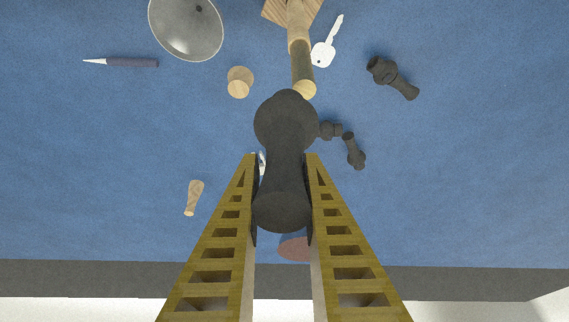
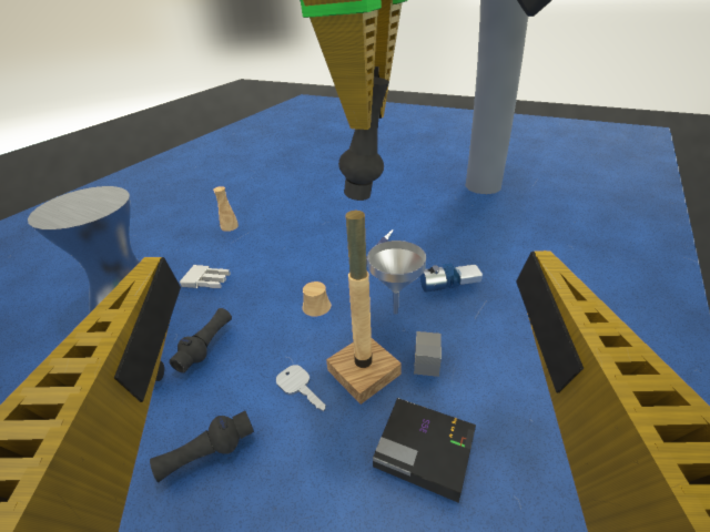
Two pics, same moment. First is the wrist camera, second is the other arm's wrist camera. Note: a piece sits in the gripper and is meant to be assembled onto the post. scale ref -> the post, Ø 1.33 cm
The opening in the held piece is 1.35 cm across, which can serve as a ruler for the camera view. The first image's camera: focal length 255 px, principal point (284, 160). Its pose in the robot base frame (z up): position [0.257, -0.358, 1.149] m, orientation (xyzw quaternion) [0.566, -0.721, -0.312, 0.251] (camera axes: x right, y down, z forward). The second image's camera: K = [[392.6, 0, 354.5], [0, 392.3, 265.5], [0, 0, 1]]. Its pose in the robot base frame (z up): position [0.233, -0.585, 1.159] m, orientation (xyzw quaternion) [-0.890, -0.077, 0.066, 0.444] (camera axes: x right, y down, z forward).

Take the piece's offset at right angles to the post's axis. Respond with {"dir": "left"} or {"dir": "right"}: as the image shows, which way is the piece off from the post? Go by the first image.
{"dir": "left"}
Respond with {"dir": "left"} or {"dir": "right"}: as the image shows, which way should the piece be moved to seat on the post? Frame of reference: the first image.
{"dir": "right"}
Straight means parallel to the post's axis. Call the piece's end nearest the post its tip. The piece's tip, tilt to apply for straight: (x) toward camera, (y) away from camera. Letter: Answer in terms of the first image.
x
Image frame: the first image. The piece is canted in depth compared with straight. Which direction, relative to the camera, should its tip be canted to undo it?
Toward the camera
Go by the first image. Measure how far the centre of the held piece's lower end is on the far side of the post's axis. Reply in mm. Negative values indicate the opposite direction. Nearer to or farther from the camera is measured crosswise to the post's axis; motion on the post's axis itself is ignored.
+1.2
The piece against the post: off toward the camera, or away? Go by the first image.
away
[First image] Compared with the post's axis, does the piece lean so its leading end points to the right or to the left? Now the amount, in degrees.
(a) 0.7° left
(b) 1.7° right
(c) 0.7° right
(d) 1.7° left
b
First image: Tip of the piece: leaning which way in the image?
Right
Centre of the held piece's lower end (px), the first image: (287, 105)
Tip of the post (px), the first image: (304, 90)
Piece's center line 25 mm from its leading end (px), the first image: (286, 129)
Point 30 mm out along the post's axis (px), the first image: (308, 125)
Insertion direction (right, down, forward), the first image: [-0.01, -0.73, 0.68]
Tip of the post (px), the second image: (355, 214)
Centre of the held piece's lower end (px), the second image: (357, 194)
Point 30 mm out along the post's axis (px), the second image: (352, 174)
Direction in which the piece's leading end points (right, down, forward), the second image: [-0.12, 0.78, 0.62]
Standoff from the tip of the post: 11.1 mm
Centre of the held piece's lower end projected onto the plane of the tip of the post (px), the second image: (357, 208)
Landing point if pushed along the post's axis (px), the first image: (287, 93)
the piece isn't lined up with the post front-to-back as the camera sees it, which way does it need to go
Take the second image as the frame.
forward, toward the camera
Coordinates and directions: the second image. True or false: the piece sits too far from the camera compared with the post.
True
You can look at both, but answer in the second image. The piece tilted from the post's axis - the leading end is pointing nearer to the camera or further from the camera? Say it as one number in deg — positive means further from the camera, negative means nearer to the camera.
+2.0
